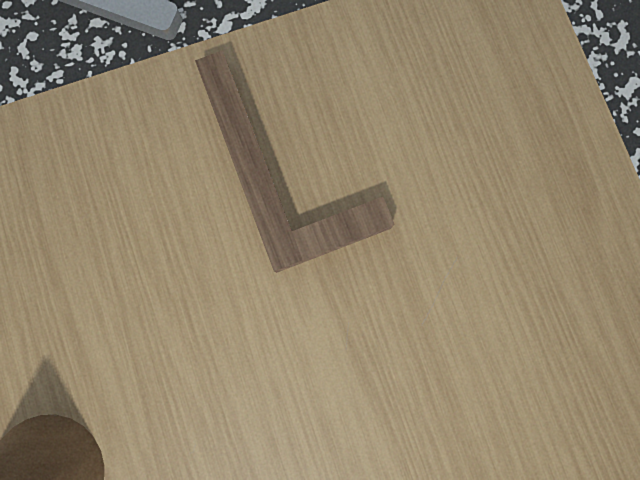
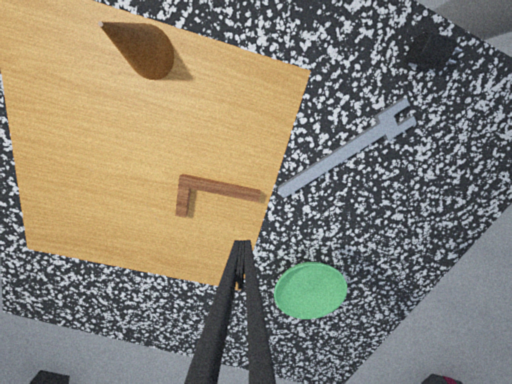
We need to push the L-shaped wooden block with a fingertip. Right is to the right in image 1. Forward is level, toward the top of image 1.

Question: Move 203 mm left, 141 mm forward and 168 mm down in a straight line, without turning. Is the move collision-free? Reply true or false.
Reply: true
